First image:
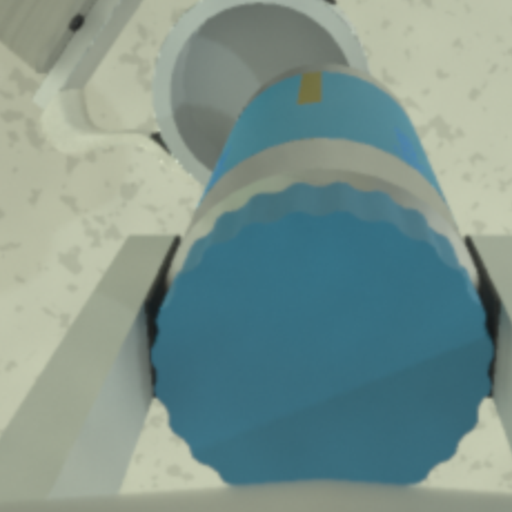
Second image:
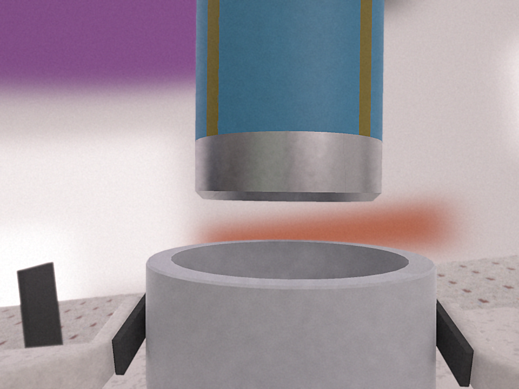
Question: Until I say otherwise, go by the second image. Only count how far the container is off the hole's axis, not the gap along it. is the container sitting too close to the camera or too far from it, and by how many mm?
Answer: too far from the camera, 19.9 mm
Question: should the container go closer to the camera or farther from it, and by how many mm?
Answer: closer to the camera, 19.9 mm
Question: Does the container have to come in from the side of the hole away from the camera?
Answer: Yes
